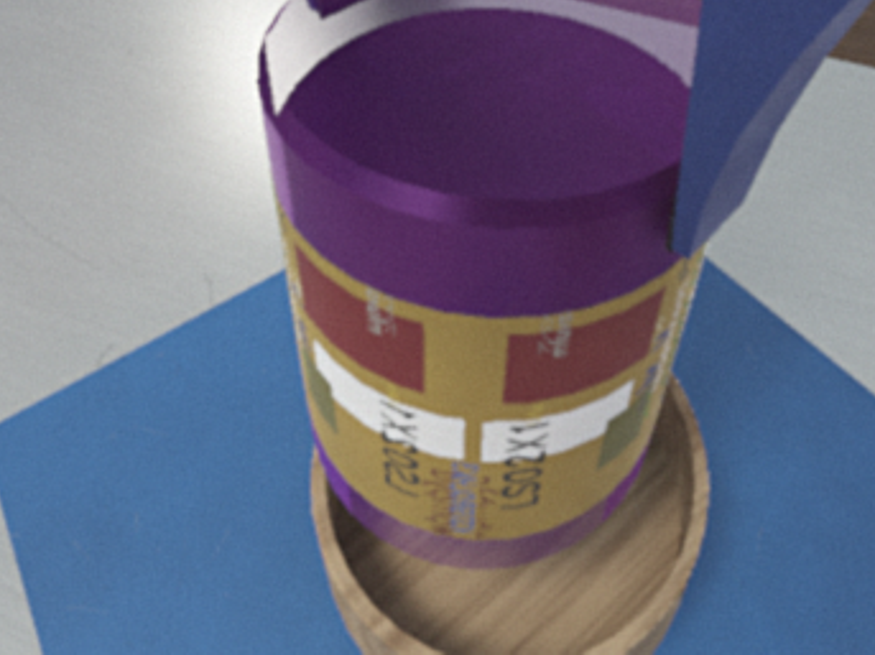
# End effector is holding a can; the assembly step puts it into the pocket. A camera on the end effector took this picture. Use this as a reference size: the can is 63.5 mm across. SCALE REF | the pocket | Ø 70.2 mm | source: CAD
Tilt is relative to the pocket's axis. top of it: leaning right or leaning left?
right
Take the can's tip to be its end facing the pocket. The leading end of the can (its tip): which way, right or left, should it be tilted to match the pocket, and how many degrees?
Right, 1.7°
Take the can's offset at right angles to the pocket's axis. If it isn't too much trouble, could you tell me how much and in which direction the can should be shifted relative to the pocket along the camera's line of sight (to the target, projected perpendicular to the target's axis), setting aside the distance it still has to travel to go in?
5.4 mm toward the camera
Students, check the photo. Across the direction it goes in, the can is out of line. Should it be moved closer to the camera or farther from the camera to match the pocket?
Closer
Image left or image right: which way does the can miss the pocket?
Image left
